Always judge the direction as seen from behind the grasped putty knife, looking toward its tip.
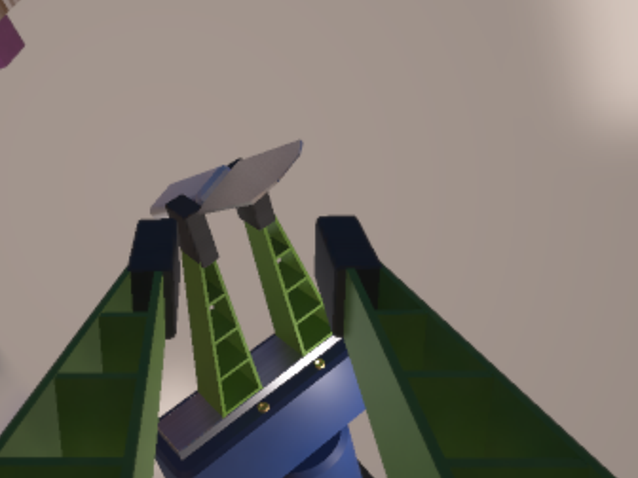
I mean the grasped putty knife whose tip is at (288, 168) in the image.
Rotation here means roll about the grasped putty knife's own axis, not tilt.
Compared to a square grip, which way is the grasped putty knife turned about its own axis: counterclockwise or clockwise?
clockwise
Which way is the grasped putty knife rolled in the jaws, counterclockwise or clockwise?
clockwise
